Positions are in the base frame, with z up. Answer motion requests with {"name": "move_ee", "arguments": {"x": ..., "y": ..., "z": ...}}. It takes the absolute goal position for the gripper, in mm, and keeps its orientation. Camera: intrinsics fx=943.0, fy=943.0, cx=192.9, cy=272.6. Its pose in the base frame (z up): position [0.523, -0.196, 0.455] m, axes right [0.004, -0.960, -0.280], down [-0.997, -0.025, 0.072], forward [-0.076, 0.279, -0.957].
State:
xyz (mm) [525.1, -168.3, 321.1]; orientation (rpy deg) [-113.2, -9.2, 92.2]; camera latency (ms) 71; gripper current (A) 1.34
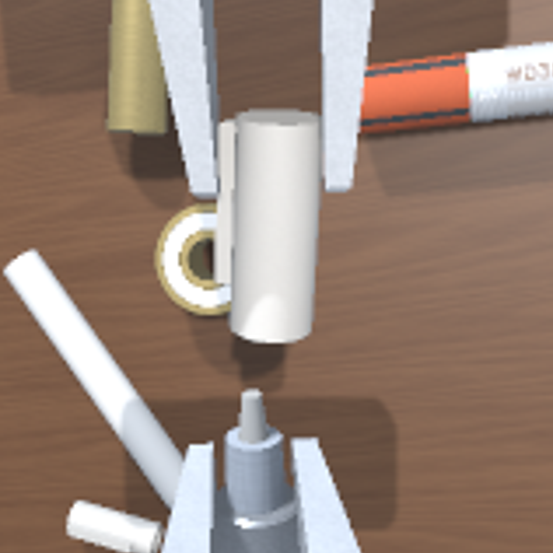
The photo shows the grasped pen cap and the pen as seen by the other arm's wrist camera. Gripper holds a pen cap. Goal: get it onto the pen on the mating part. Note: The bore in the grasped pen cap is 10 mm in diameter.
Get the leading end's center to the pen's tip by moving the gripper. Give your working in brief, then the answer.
Now at [525.1, -168.3, 321.1]
Move by [-9.5, 2.0, 4.0]
x: 525.1 - 9.5 = 515.6
y: -168.3 + 2.0 = -166.3
z: 321.1 + 4.0 = 325.1
Answer: {"name": "move_ee", "arguments": {"x": 515.6, "y": -166.3, "z": 325.1}}
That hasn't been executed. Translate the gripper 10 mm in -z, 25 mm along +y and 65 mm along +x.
{"name": "move_ee", "arguments": {"x": 590.1, "y": -143.3, "z": 311.1}}
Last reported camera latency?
71 ms
